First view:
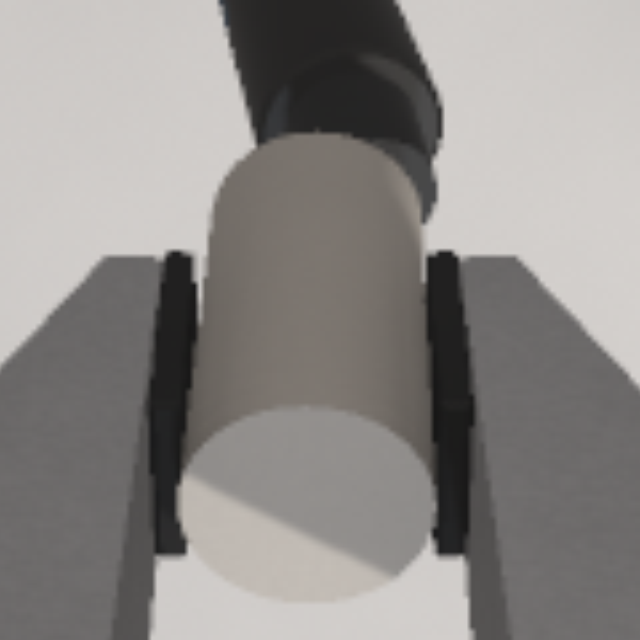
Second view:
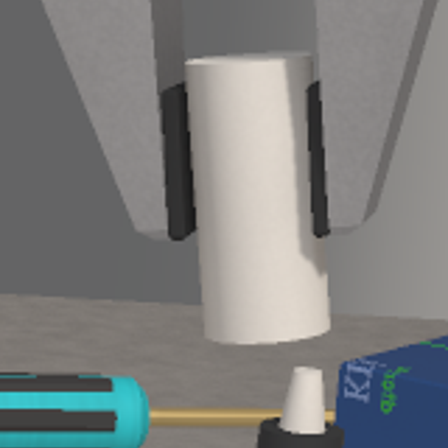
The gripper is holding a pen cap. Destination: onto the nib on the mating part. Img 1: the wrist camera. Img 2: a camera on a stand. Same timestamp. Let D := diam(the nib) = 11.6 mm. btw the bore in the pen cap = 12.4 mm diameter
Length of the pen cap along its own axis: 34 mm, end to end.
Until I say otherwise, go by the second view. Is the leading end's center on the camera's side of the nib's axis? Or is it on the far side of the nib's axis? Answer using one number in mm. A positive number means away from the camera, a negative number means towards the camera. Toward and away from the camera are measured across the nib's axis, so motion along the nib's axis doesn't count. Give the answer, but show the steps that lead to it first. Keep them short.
The second view: leading end at (267,333), nib at (307,370)
The first view: leading end at (316,221), nib at (389,242)
Let g be the gap along the axis, d the offset away from the second view's camera, and s the offset to the right in the second view
s ≈ -5.4 mm
In the second view it looks 4.0 mm out along the axis: 0.98 g + 0.21 d = 4.0
In the first view it looks -3.3 mm out along the axis: 0.54 g - 0.83 d + 0.12 s = -3.3
Solving: g = 3.0 mm, d = 5.1 mm
Answer: 5.1
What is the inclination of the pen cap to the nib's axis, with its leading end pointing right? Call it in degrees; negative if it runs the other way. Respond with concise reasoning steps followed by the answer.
Leading end at (267,333)
30 mm back along its center line: (251,94)
If it were straight, that would be at (291,95)
The difference has a component of 40.2 px left
At about 8.15 px/mm, that's 40.2 / 8.15 = 4.9 mm
Its tail end leans asin(4.9 / 30) = 9° that way, so its leading end points right
Answer: 9
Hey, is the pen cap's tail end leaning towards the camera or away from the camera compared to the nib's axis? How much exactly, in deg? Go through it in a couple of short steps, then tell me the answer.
If it were straight, the pen cap would be seen about 78° from end-on
It's seen about 80° from end-on
Its tail end leans 80 - 78 = 2° away from the camera, so its leading end points towards the camera
Answer: away, 2 degrees
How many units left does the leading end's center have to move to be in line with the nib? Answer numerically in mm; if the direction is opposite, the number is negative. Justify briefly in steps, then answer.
Leading end at (267,333), nib at (307,370)
Gap along the axis ≈ 3.0 mm
Pushed straight on, it lands at (265,357)
Its miss has a component of 43.7 px left
Scale that way ≈ 8.07 px/mm
Offset = 43.7 / 8.07 = 5.4 mm
Answer: -5.4
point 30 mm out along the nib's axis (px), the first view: (471,473)
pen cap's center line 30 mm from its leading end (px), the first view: (308,465)
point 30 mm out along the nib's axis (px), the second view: (332,128)
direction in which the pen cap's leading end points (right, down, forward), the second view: [0.07, 0.99, 0.15]
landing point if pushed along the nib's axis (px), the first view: (310,201)
